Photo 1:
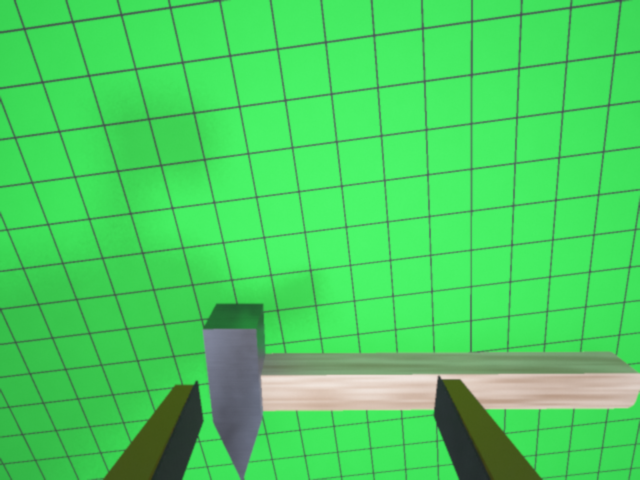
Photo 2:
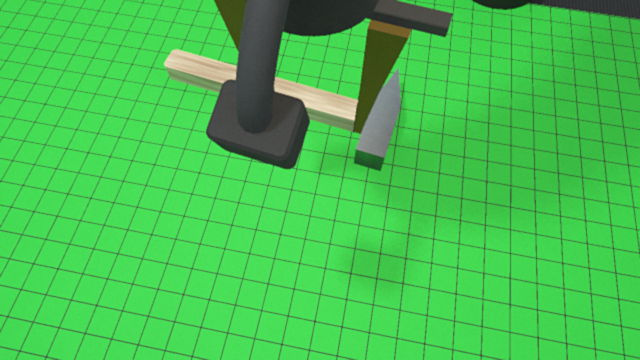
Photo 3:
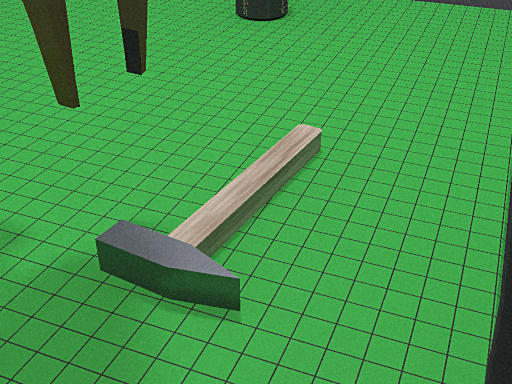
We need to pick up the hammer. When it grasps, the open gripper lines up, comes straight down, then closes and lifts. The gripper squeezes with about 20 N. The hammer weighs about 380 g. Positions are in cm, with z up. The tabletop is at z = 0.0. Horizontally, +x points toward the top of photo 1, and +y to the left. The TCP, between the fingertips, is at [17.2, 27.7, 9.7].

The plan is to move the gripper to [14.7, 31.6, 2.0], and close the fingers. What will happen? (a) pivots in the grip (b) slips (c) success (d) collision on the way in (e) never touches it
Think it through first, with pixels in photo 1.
Open fingertips: [171, 324] and [294, 321]
Their height above the table: 2.0 cm
Way in: clear.
The fingers overlap it by 0.4 cm from their tips.
Width at the pads: 2.3 cm
Once gripped, the pads press on it head-on.
Weight: about 380 g
Center of mass: [265, 380], 3.9 cm horizontally from the middle of where it's gripped
The pads can hold that.
Answer: c

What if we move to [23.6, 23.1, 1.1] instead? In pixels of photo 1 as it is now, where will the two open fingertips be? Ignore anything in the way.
[358, 121] and [496, 119]
